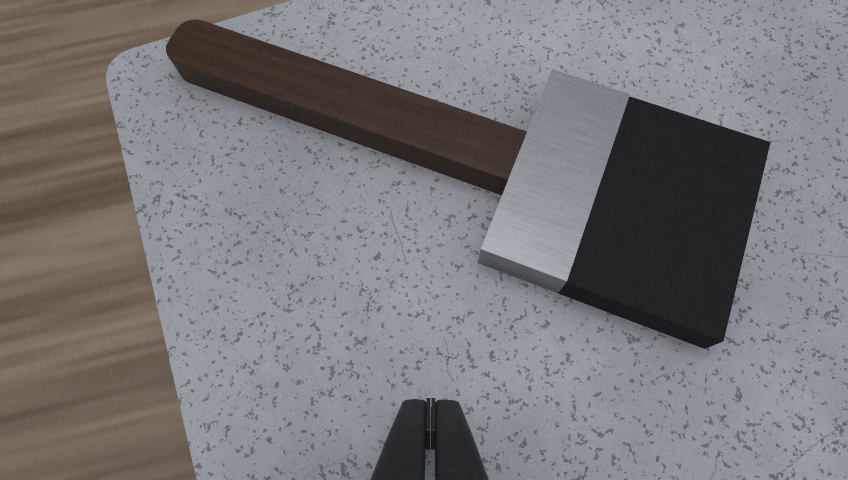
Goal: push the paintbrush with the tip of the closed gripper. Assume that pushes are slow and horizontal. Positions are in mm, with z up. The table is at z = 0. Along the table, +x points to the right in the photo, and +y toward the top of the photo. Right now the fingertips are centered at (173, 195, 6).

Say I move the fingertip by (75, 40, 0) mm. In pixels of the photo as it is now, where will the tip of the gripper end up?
(682, 268)

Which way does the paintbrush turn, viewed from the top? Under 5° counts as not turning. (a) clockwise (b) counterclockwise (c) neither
b

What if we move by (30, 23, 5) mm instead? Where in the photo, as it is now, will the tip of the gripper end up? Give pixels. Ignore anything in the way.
(538, 320)
